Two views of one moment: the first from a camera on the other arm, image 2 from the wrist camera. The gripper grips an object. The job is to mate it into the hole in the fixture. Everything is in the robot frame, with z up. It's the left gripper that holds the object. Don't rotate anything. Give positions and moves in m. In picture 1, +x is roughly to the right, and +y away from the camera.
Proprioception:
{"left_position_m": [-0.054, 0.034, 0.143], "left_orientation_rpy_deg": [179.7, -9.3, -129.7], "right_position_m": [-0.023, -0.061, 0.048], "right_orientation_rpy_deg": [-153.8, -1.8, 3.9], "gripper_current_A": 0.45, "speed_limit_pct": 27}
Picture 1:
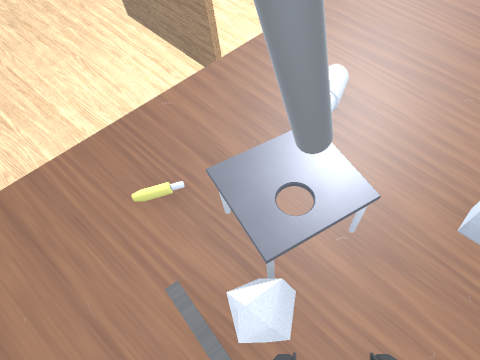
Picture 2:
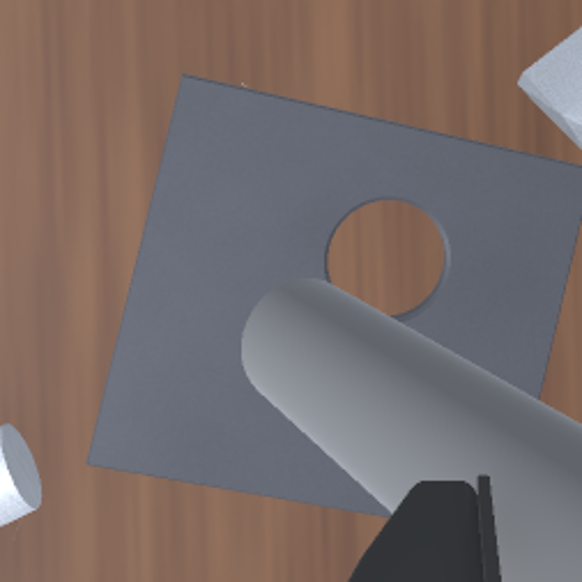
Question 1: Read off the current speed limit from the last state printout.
27%
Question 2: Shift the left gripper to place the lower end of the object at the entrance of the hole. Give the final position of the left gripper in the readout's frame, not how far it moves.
[-0.061, 0.015, 0.108]
